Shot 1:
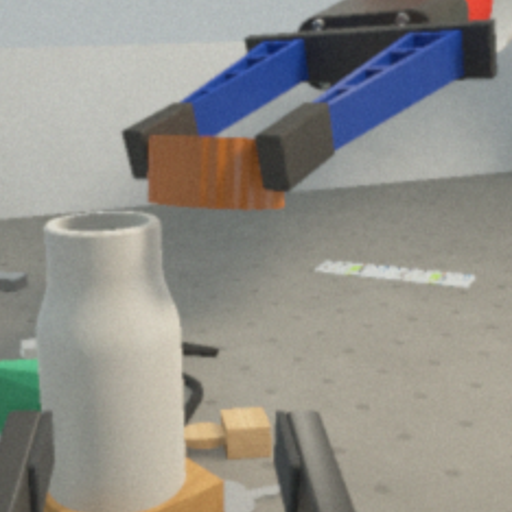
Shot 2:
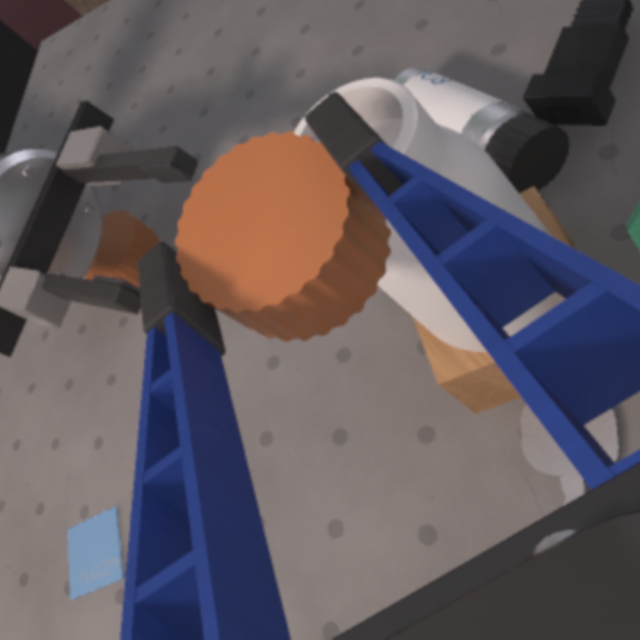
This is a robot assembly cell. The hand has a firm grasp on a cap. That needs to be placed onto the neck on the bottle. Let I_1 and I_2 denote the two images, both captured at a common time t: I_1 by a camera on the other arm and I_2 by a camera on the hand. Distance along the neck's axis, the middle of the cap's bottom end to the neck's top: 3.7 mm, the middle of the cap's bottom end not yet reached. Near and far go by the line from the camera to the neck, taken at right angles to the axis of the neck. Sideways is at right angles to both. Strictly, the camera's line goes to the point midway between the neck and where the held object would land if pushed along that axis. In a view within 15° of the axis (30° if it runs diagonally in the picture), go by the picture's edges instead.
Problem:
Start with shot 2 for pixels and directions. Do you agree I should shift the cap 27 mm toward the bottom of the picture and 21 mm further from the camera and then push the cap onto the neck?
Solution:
Not yet. That move goes the wrong way. Tilt the cap's upper end 7° further from the camera, pivoting on its lower end. Move the cap 27 mm toward the top of the picture and 21 mm further from the camera. Then push it straight on.
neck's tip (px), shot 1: [102, 221]
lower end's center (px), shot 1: [215, 203]
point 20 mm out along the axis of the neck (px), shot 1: [98, 154]
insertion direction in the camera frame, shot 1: [0.04, 0.98, 0.21]
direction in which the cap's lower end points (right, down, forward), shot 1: [-0.04, 0.99, 0.11]
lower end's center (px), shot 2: [301, 253]
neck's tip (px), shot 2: [346, 135]
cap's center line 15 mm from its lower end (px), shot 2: [266, 227]
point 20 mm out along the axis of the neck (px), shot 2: [301, 88]
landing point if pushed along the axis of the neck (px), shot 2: [309, 261]
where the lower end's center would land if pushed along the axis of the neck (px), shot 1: [215, 215]
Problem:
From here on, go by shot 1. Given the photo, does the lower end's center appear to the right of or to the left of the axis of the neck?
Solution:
right
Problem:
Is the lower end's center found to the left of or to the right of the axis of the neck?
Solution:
right
